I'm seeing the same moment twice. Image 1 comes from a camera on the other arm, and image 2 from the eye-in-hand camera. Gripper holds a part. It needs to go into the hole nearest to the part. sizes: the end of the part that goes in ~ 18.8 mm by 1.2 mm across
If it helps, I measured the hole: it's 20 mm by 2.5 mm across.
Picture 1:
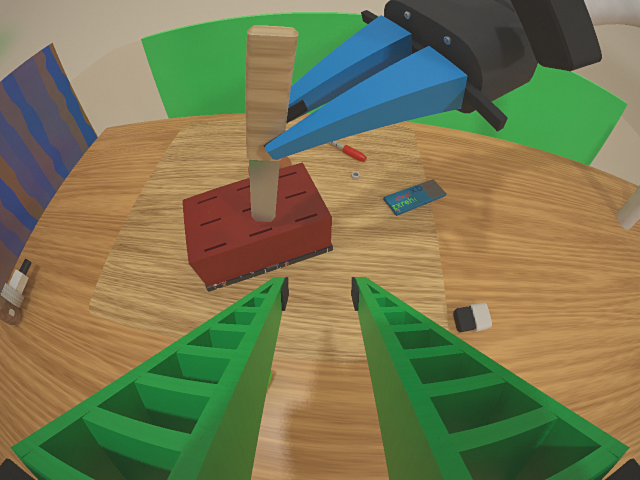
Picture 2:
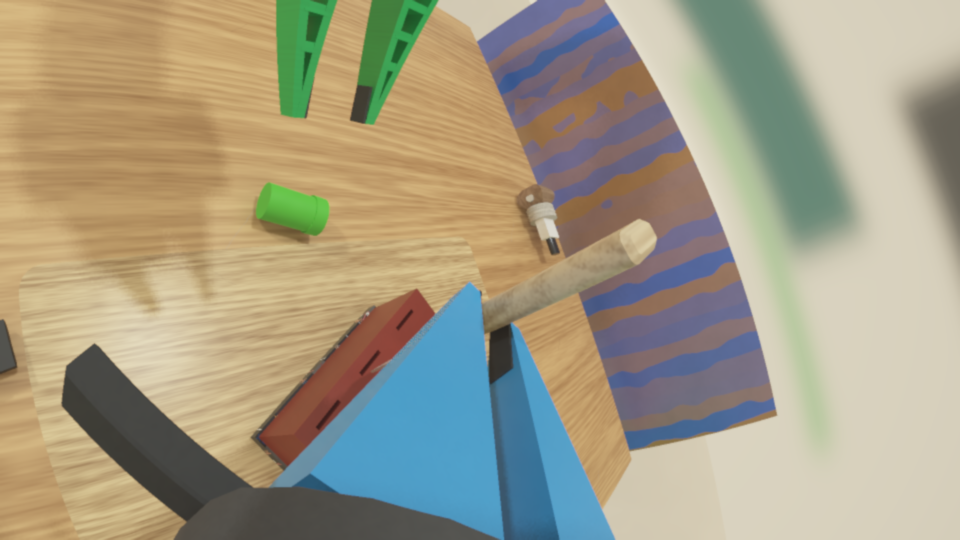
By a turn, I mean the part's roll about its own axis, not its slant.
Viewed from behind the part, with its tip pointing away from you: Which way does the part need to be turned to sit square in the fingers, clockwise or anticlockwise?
Anticlockwise

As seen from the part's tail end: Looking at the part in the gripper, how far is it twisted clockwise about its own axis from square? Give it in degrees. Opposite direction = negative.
+24

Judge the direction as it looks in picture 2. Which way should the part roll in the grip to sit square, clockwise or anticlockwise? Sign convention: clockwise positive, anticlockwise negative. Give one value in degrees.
-24
